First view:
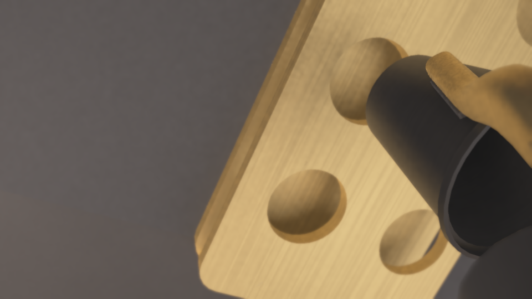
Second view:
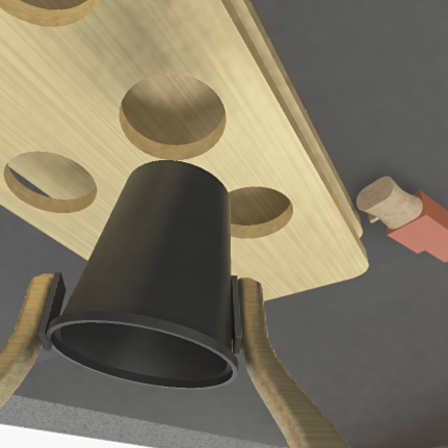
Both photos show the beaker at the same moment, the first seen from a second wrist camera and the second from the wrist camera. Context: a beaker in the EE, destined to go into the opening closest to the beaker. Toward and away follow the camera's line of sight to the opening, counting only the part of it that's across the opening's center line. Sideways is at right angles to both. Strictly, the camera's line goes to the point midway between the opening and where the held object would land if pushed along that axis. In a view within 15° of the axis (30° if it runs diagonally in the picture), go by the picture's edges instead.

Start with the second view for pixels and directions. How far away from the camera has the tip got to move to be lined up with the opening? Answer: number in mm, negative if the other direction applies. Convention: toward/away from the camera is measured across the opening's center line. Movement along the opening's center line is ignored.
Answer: +1.2

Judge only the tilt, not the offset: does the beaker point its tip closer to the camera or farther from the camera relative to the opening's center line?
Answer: closer

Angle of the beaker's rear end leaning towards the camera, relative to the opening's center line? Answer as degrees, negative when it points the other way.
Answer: -2.3

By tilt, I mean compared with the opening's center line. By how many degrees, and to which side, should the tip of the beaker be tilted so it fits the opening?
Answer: 8.7° to the left
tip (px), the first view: (408, 101)
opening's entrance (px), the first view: (372, 82)
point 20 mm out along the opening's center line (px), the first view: (399, 97)
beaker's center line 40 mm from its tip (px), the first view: (510, 166)
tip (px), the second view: (178, 197)
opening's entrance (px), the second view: (172, 121)
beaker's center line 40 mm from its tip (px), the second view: (147, 336)
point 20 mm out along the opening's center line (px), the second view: (170, 173)
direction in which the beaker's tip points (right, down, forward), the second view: [0.16, -0.90, 0.40]
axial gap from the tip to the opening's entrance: 29.3 mm
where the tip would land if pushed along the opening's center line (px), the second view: (180, 118)
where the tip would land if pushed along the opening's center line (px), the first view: (366, 79)
